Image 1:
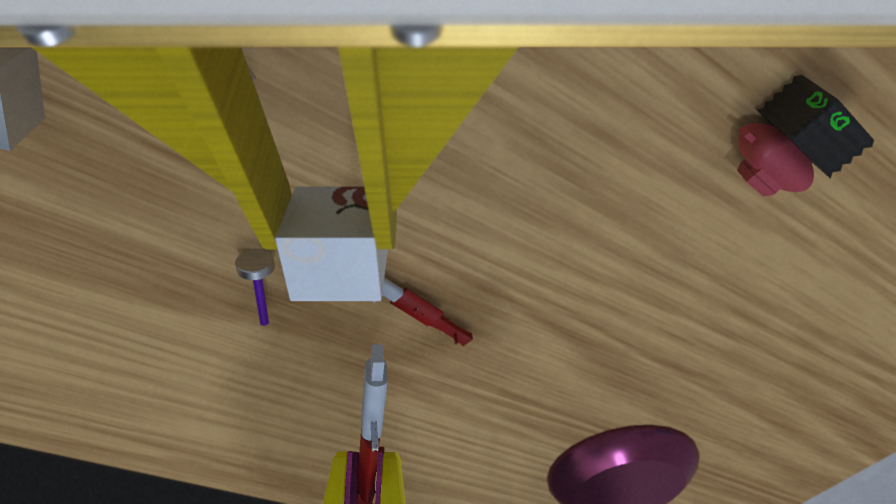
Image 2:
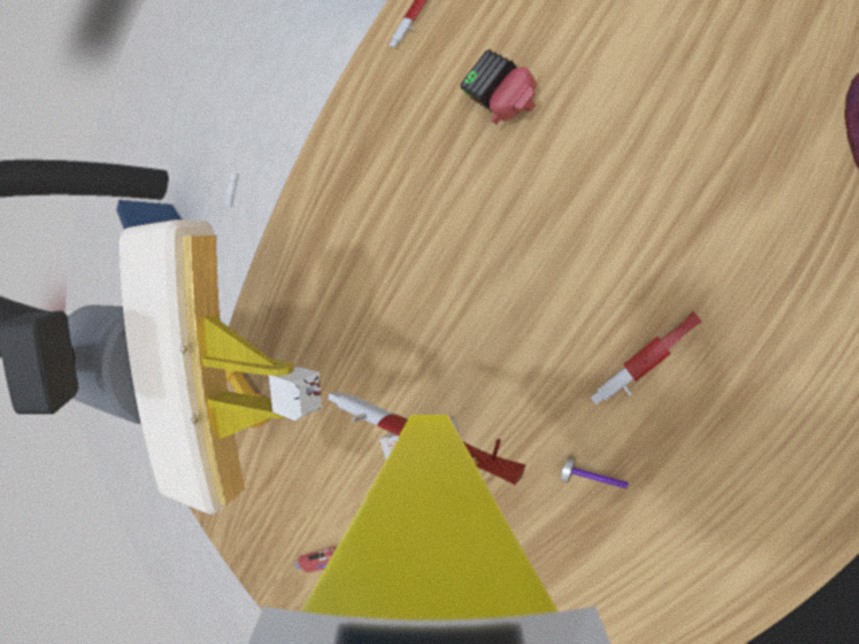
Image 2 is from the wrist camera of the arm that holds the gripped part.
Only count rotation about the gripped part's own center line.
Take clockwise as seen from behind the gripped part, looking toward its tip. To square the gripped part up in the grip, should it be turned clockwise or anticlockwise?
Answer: Anticlockwise

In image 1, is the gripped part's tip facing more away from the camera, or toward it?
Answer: Toward
